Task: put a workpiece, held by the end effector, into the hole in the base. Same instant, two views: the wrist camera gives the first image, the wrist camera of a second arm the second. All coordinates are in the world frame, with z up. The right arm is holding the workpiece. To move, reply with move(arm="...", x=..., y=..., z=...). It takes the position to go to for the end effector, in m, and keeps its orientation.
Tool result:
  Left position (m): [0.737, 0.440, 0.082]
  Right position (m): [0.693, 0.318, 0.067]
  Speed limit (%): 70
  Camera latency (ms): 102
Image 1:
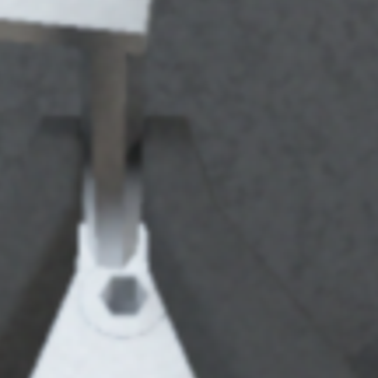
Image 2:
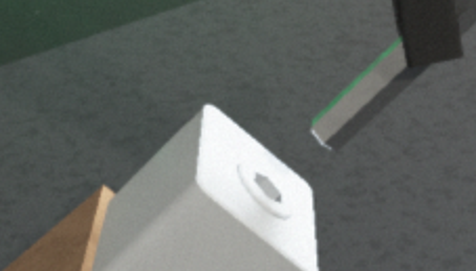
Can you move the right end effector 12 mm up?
move(arm="right", x=0.693, y=0.318, z=0.079)
